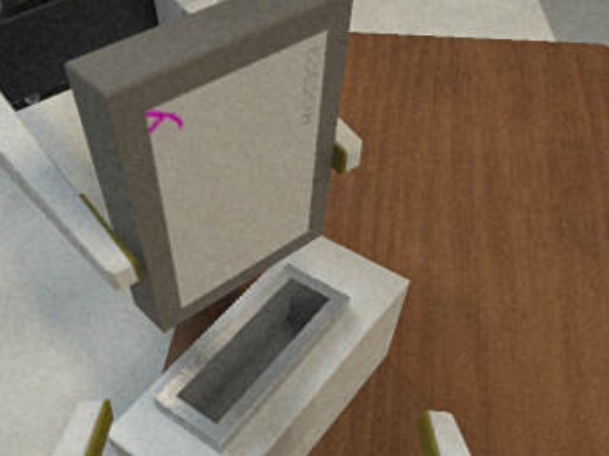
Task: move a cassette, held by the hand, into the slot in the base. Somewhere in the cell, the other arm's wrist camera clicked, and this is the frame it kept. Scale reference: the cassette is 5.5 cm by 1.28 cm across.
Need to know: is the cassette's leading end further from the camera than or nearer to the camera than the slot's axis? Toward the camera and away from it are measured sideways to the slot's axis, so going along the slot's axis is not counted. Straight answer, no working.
Further
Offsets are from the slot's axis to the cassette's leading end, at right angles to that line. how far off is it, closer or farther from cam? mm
farther, 5.1 mm
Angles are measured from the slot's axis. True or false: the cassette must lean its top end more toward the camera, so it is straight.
True
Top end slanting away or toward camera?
away
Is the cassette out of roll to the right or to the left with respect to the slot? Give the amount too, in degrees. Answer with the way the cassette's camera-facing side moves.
Left, 11.6°
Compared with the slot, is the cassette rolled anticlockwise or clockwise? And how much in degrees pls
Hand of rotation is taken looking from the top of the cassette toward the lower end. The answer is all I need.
Clockwise, 11.6°
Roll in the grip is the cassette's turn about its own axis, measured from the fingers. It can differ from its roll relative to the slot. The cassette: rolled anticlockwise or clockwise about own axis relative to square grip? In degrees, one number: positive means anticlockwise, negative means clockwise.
6.1
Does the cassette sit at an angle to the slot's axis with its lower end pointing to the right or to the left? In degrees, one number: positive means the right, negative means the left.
-1.9
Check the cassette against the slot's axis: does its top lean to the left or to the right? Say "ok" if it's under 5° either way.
ok
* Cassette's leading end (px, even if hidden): (233, 269)
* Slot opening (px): (256, 345)
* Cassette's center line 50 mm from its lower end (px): (221, 68)
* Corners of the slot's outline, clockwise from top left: (290, 277), (330, 298), (216, 424), (175, 396)
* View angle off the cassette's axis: 46.5°
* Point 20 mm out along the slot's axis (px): (254, 302)
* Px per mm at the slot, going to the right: 3.2
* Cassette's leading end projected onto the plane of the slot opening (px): (239, 333)
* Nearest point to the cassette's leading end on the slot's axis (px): (252, 281)
